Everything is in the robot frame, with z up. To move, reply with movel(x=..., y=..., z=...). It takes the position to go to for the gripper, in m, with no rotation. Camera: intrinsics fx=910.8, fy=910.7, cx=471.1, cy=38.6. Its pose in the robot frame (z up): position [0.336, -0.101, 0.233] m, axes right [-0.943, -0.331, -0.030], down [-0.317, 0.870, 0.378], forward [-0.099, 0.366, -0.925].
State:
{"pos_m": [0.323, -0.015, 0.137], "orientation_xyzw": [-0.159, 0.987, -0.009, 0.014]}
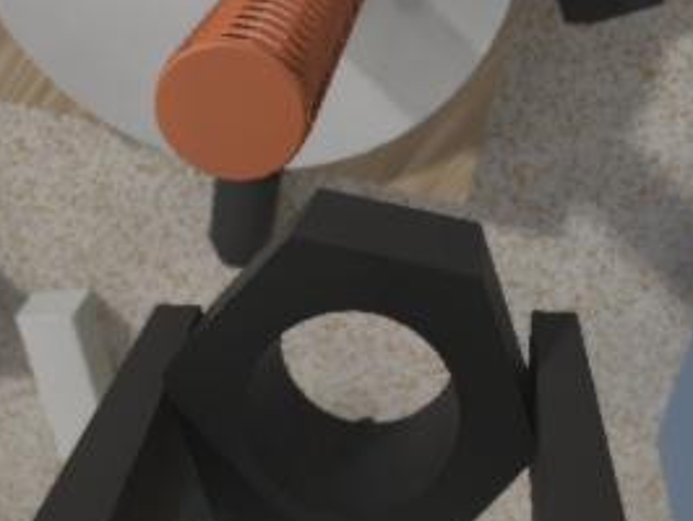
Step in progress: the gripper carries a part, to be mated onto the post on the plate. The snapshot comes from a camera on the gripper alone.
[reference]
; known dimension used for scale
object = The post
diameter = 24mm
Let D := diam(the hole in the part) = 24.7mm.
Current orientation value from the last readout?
[-0.159, 0.987, -0.009, 0.014]
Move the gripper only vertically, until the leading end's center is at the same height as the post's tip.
movel(x=0.323, y=-0.015, z=0.118)
